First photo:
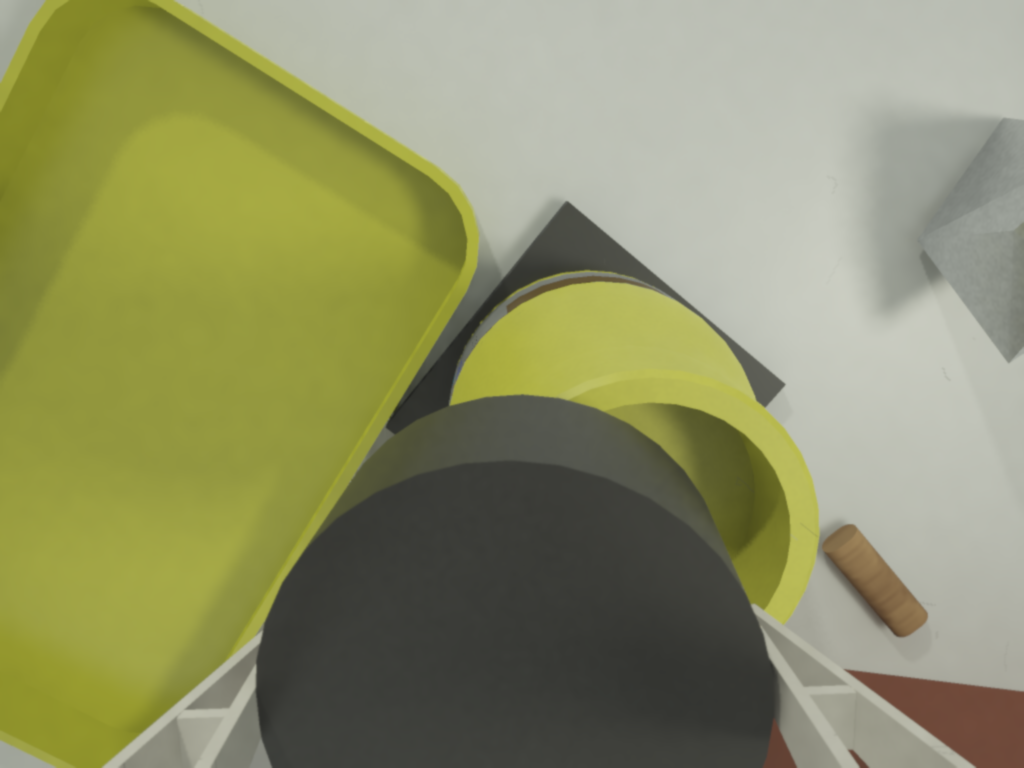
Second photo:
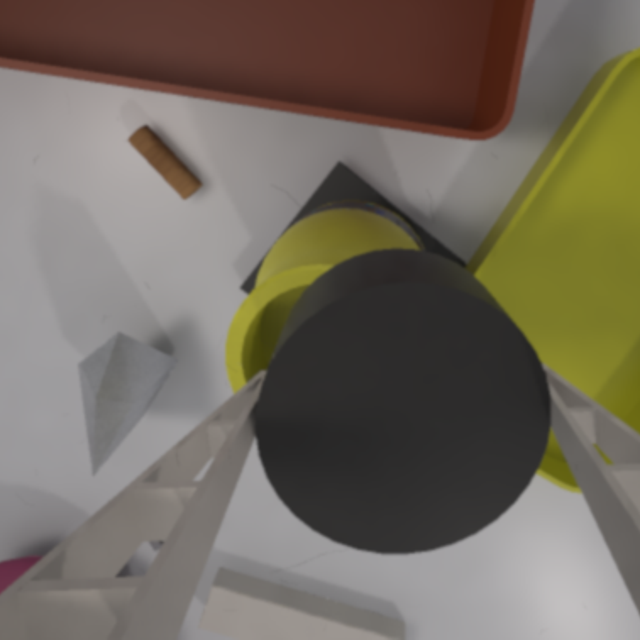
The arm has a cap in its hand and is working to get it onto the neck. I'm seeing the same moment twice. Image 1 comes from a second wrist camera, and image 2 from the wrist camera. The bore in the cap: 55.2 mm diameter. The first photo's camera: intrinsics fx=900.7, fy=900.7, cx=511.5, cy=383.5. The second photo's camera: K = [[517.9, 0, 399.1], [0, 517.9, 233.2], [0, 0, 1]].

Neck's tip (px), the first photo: [647, 542]
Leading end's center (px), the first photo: [521, 590]
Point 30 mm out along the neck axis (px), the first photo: [691, 640]
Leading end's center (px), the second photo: [395, 361]
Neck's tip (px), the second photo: [323, 362]
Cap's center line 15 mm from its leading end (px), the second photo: [400, 389]
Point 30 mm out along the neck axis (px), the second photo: [302, 424]
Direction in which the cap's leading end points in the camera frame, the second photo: [-0.08, -0.19, 0.98]
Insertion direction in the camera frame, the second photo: [0.00, -0.19, 0.98]
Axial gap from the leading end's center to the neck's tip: 7.6 mm
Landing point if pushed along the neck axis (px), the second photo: [396, 348]
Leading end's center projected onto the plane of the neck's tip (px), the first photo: [519, 568]
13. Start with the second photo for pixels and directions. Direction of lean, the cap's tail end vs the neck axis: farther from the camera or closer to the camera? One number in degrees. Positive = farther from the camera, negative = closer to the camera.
-1
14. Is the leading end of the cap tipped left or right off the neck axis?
Left
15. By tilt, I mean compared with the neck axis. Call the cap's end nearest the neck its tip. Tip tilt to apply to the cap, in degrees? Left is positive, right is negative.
-5°
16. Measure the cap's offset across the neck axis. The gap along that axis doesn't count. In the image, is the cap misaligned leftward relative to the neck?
No
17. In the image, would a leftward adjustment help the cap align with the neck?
Yes
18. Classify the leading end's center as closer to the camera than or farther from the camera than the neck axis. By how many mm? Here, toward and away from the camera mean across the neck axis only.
7.6 mm closer
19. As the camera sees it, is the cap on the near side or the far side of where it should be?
the near side
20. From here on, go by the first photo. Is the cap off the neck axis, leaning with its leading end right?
Yes
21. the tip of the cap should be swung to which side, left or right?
left
